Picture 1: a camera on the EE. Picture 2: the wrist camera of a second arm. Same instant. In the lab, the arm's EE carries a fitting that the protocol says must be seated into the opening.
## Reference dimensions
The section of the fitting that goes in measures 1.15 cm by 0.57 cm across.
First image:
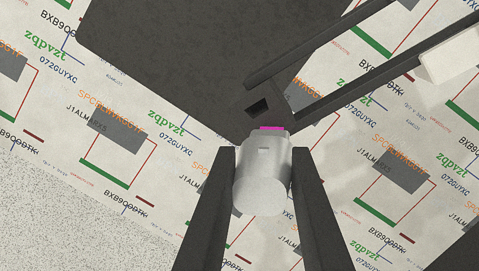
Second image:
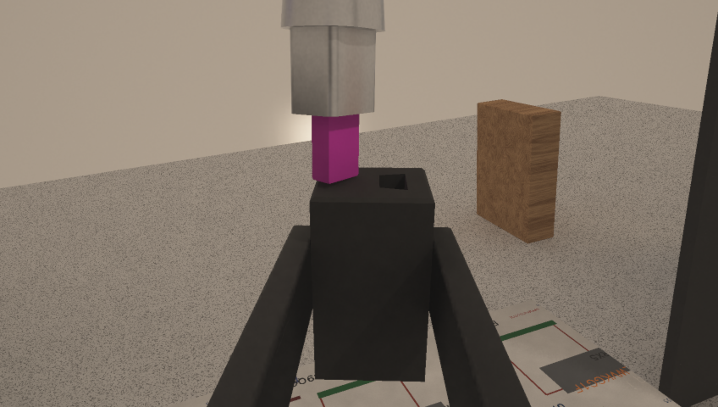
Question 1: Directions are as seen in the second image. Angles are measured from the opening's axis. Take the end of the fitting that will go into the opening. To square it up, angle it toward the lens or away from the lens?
Away from the lens

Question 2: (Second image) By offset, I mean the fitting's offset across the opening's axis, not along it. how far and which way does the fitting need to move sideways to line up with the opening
13.3 mm right

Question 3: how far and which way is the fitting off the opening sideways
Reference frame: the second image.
13.3 mm left

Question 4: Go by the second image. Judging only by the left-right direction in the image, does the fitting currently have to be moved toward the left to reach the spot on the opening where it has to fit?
No
